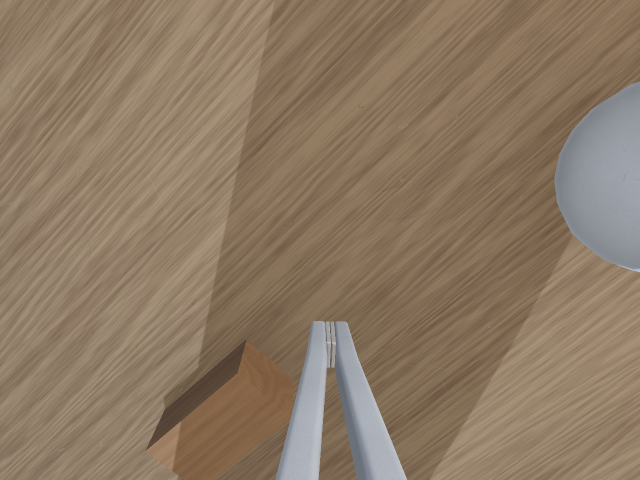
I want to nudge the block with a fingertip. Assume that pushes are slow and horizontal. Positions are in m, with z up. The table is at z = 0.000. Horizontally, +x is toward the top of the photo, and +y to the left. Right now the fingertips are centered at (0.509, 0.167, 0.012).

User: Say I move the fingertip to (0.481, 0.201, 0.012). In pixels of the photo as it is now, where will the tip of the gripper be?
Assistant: (251, 389)

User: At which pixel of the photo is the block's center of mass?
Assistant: (223, 413)

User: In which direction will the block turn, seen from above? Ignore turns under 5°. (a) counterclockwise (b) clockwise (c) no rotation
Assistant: c

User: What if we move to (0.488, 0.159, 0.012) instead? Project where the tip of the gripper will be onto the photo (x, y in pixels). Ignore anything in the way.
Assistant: (346, 374)

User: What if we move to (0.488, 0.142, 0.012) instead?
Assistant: (384, 374)
